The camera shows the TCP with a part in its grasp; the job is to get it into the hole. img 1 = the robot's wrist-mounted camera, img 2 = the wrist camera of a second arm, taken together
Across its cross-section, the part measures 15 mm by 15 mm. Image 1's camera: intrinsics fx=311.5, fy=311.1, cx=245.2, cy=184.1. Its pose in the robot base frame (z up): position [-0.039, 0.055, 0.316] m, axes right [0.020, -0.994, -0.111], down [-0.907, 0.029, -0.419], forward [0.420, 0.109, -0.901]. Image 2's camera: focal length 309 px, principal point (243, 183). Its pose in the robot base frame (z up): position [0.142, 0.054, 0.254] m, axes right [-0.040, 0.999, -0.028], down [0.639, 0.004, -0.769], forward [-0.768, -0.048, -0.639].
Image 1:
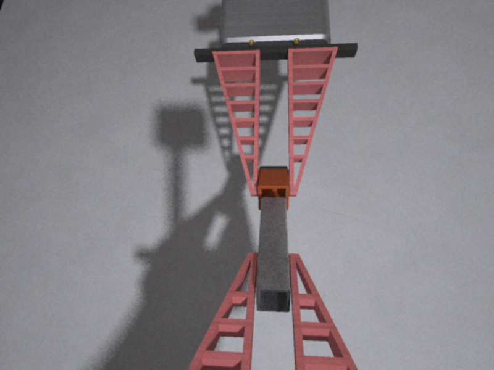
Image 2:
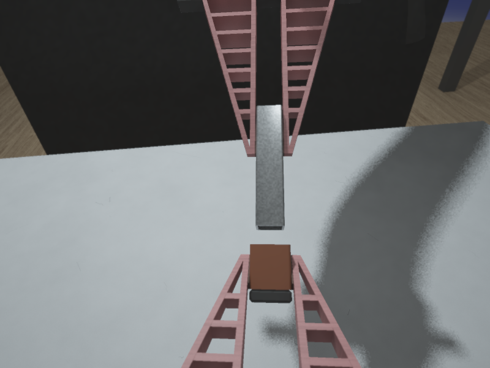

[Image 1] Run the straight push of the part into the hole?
Yes. It's lined up and straight, so slide it straight in.
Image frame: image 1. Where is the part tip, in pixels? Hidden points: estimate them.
(273, 207)
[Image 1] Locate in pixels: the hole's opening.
(273, 198)
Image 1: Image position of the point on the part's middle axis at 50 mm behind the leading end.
(273, 267)
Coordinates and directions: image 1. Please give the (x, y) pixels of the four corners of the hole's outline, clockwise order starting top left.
(261, 188), (285, 188), (285, 208), (261, 207)
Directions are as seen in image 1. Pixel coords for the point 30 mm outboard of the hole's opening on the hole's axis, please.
(273, 228)
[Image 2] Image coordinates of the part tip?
(270, 227)
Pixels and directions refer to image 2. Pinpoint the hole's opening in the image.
(270, 246)
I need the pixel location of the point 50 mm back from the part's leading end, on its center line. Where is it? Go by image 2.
(269, 141)
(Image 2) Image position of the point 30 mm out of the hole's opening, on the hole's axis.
(269, 191)
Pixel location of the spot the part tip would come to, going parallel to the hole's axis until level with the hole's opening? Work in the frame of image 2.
(270, 246)
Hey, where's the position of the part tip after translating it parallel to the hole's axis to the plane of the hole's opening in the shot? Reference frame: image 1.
(273, 198)
